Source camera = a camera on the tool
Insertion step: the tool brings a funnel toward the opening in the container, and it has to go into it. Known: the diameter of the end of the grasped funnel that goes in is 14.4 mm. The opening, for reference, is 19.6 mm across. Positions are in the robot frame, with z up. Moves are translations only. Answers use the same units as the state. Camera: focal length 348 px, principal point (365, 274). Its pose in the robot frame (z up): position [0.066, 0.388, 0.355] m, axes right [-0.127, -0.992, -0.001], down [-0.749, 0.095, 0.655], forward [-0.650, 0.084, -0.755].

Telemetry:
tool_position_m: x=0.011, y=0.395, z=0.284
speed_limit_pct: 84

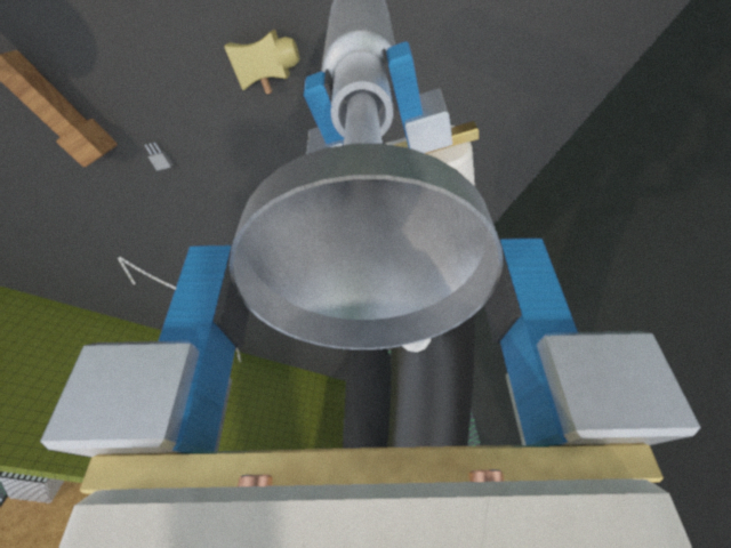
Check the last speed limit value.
84%
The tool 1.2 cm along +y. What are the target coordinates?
x=0.011, y=0.407, z=0.284
